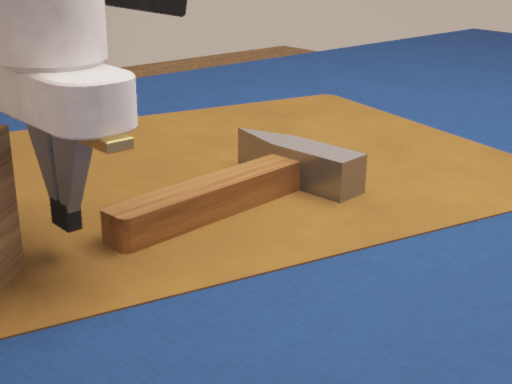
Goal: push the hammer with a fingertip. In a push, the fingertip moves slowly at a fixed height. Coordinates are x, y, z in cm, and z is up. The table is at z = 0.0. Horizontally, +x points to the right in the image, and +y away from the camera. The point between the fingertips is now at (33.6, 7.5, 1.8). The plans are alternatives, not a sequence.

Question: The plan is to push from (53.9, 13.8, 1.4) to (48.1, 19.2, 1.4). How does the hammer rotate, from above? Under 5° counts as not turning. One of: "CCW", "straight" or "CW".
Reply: straight

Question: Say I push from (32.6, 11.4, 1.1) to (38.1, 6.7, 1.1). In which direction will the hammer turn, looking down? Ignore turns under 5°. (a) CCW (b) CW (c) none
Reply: a

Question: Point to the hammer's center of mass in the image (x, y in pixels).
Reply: (296, 166)

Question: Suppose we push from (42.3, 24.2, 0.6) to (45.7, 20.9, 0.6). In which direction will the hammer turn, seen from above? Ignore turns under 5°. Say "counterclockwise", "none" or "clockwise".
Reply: clockwise

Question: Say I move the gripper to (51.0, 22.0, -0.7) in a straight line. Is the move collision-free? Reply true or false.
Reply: false

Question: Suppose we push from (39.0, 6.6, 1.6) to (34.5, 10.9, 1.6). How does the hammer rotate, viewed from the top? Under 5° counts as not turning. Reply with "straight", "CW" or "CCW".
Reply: CW

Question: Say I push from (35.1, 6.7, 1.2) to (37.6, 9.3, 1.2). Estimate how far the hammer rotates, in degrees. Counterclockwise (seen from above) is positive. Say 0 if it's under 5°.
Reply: 0
